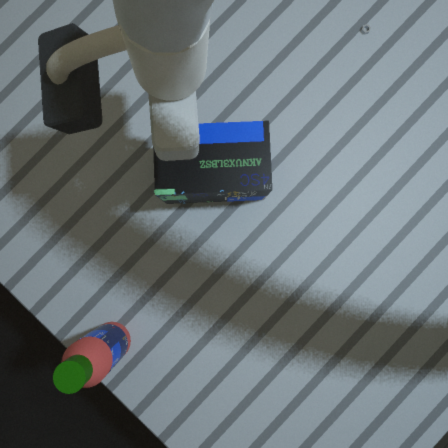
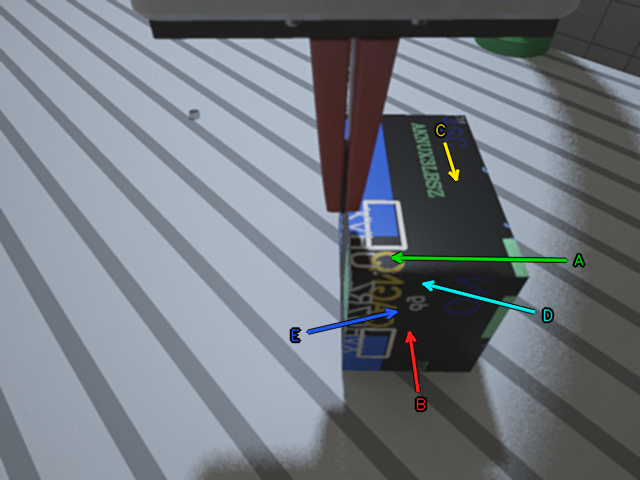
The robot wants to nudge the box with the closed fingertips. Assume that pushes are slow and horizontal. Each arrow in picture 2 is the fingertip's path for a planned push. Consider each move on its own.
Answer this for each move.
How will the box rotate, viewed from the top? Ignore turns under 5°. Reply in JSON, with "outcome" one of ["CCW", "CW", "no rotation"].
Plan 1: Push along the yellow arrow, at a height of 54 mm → {"outcome": "CW"}
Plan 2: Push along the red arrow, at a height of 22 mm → {"outcome": "no rotation"}
